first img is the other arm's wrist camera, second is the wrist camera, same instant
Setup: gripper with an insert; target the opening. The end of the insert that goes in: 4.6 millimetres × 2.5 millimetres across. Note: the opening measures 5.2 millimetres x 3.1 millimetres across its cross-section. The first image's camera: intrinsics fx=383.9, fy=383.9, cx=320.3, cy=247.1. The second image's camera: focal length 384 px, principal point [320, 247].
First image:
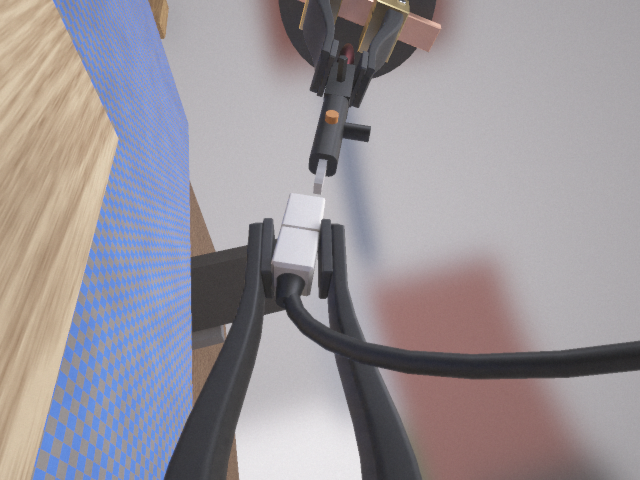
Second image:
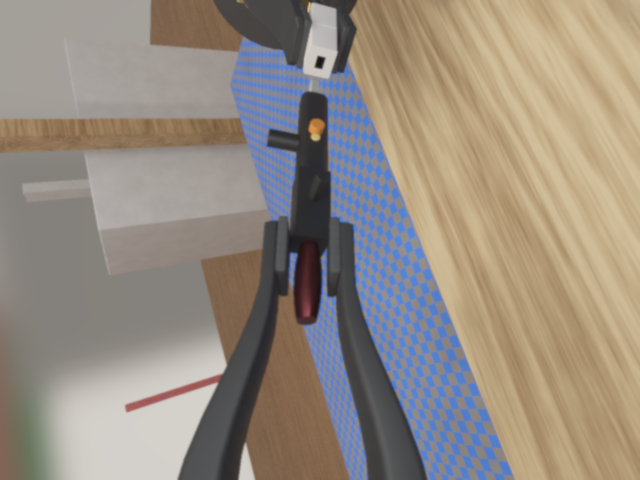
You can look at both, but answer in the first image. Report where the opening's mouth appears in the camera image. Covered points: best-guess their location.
[306, 211]

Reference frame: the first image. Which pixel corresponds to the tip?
[317, 188]

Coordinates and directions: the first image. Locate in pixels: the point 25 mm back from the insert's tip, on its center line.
[328, 137]

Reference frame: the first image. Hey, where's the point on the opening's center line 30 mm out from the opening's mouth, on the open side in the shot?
[319, 149]

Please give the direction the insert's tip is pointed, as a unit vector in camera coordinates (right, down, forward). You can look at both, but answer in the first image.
[-0.15, 0.79, -0.60]

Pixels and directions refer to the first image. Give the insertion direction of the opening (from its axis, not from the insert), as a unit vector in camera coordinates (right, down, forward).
[-0.12, 0.75, -0.65]

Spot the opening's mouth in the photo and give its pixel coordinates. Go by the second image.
[319, 62]

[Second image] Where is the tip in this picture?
[314, 82]

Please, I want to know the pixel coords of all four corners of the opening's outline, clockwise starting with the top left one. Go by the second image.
[317, 55], [326, 57], [322, 69], [313, 67]

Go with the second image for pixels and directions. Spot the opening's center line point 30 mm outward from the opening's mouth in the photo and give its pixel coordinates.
[318, 125]

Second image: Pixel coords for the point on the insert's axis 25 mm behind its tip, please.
[312, 134]

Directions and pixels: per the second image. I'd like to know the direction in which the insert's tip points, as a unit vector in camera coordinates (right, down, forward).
[0.01, -0.86, 0.51]

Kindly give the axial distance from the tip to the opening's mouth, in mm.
10.5

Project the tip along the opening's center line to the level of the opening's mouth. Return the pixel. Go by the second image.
[314, 62]

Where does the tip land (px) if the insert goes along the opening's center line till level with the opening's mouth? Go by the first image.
[312, 213]

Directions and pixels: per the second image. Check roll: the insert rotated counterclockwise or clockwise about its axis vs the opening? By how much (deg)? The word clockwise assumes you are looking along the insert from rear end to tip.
0°

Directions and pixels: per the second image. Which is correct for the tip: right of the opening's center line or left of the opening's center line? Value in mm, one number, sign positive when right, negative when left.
-1.9

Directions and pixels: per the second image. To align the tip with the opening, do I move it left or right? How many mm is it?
1.9 mm right

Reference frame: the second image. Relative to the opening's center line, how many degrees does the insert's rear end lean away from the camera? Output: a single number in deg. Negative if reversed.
-4

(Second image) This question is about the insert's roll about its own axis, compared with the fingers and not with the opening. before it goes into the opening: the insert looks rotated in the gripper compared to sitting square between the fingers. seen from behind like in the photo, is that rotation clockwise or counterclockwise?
clockwise

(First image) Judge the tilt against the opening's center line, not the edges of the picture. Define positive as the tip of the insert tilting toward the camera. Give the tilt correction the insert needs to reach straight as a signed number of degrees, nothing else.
4

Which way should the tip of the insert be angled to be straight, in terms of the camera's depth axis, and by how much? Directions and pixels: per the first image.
Toward the camera, 4°
